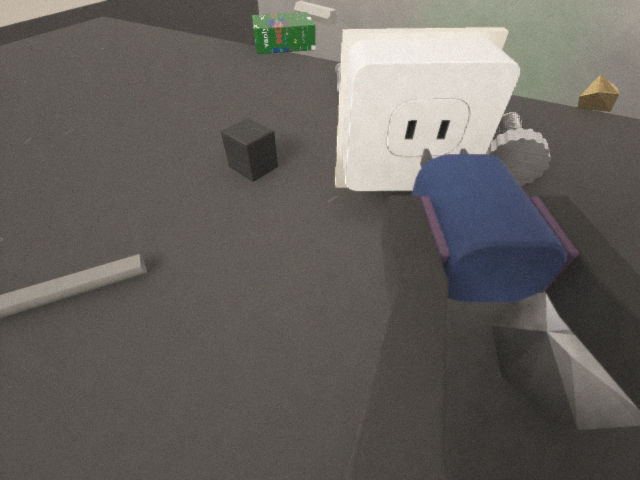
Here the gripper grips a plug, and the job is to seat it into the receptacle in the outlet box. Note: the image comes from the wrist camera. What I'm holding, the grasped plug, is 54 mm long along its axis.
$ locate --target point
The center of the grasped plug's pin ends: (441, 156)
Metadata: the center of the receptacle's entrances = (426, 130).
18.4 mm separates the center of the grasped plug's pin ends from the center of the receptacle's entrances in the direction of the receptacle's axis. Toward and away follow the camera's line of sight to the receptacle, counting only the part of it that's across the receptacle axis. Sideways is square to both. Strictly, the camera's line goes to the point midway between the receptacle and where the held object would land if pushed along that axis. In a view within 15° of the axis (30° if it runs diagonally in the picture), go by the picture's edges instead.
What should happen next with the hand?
Tilt the plug's back end 2 deg away from the camera, pivoting on its leading end. Move the plug 0.9 mm left. Then push it straight in.

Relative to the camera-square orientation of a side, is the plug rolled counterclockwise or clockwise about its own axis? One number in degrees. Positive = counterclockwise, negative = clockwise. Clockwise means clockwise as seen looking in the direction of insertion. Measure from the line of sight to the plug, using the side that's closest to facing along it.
-35
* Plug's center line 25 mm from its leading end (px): (463, 200)
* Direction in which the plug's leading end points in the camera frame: [0.02, -0.72, 0.70]
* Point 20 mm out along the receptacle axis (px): (440, 159)
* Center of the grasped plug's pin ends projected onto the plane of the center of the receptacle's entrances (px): (429, 129)
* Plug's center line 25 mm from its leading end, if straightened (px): (463, 202)
